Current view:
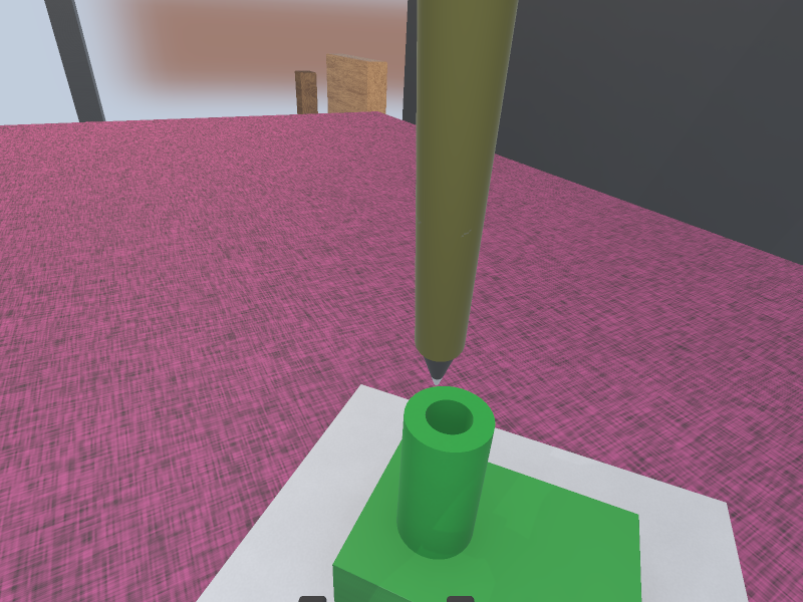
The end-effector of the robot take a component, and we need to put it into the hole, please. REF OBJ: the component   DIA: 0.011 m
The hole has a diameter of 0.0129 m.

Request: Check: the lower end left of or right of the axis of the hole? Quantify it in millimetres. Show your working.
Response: Lower end at [436, 383], hole at [449, 416]
Gap along the axis ≈ 13.3 mm
Pushed straight in, it lands at [432, 422]
Its miss has a component of 16.4 px left
Scale that way ≈ 3.79 px/mm
Offset = 16.4 / 3.79 = 4.3 mm
=> Left, 4.3 mm
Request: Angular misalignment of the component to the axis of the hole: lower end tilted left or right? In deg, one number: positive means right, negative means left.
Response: 0
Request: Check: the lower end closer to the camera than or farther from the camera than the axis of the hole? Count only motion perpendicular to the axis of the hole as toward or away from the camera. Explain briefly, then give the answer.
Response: Lower end at [436, 383], hole at [449, 416]
Gap along the axis ≈ 13.3 mm
Pushed straight in, it lands at [432, 422]
Its miss has a component of 8.3 px closer to the camera
Scale that way ≈ 2.71 px/mm
Offset = 8.3 / 2.71 = 3.1 mm
=> Closer
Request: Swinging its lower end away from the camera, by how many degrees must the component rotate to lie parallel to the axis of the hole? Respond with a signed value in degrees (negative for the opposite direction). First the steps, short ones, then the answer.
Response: If it were straight, the component would be seen about 50° from end-on
It's seen about 29° from end-on
Its rear end leans 50 - 29 = 21° closer to the camera, so its lower end points farther from the camera
=> -21
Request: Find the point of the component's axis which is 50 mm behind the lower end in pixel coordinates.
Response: [448, 233]
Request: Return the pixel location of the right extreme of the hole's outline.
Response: [473, 420]
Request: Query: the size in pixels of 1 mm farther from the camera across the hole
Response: 2.7
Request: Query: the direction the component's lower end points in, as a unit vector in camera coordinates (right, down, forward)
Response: [0.02, 0.64, 0.77]
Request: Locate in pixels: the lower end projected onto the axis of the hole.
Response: [454, 378]
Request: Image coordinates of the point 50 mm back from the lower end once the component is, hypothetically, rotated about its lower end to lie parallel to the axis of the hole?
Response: [458, 185]
